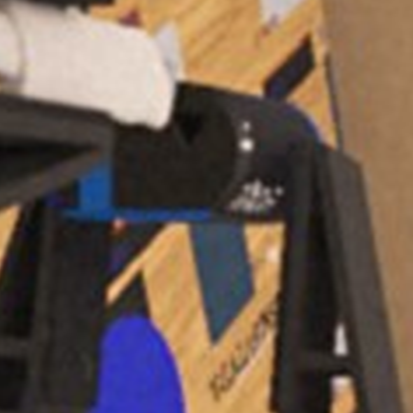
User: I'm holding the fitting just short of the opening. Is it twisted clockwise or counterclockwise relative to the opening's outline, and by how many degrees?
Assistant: Counterclockwise, 19 degrees.

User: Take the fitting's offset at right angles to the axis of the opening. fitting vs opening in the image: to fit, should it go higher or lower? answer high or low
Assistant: low

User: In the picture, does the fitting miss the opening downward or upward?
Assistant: It misses upward in the picture.

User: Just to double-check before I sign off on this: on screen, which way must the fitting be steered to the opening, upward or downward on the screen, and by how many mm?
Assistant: Downward, 4 mm

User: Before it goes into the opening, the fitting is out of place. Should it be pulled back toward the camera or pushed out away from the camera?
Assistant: Pushed out

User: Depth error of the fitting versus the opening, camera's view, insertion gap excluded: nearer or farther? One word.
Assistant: nearer

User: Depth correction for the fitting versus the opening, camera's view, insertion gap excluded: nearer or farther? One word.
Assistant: farther
